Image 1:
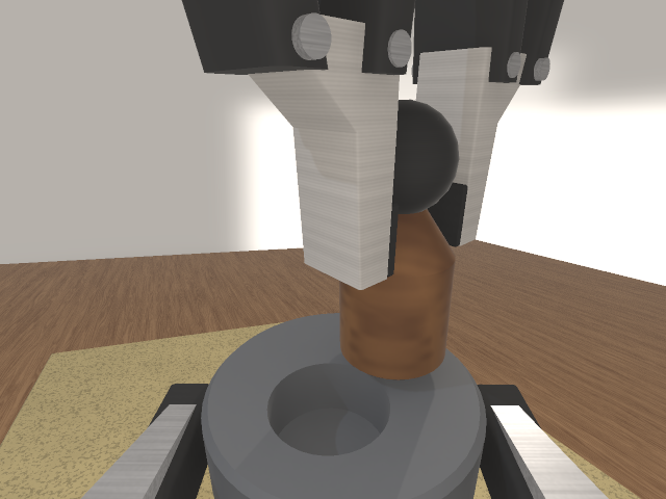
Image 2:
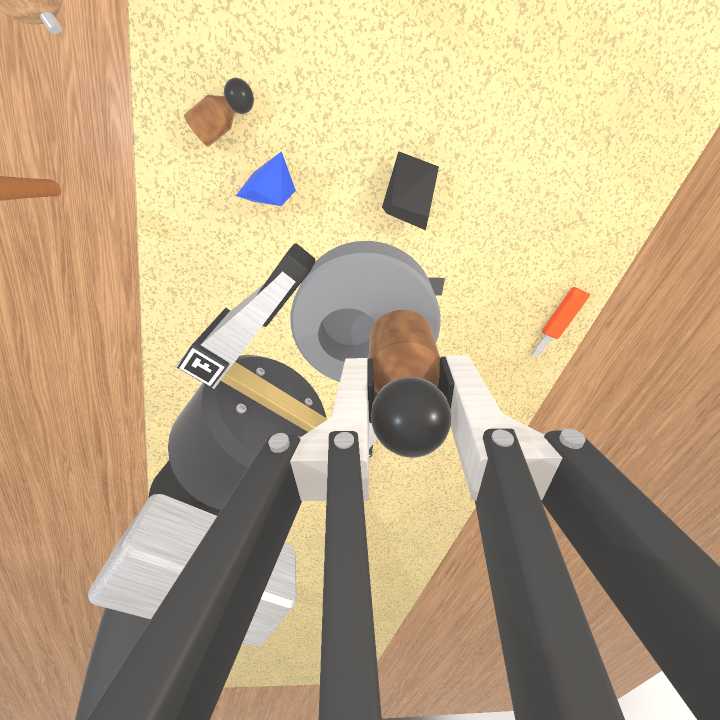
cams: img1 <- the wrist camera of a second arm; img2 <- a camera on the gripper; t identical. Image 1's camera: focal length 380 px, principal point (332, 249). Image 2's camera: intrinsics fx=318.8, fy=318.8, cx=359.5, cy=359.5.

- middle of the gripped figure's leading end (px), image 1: (391, 346)
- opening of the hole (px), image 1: (328, 402)
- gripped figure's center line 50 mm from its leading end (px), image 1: (401, 134)
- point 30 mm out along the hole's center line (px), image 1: (327, 275)
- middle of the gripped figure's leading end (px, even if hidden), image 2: (400, 338)
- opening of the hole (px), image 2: (348, 336)
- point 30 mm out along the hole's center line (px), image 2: (343, 380)
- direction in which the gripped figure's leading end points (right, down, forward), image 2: [0.05, -0.56, 0.83]
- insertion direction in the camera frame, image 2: [0.04, -0.56, 0.82]
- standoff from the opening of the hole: 3.5 mm
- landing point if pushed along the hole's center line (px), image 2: (400, 333)
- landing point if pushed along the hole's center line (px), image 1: (390, 357)
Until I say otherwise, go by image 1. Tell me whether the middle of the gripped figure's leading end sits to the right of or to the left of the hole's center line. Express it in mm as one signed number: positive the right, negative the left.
13.9
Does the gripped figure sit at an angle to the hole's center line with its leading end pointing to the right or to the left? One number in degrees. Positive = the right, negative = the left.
1
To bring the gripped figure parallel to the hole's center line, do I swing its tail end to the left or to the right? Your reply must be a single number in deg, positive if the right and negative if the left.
1
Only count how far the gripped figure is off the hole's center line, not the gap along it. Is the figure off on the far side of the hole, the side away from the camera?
Yes
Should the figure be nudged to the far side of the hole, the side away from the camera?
No
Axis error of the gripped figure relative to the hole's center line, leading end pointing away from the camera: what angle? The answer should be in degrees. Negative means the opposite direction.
0
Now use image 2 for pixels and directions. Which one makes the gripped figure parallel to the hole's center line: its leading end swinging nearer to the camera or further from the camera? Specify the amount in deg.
nearer, 1°
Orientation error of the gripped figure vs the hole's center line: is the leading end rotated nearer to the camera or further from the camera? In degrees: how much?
further, 1°
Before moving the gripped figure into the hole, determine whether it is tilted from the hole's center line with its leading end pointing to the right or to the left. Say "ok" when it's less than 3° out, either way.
ok
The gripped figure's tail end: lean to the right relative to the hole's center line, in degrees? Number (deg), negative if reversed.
-1
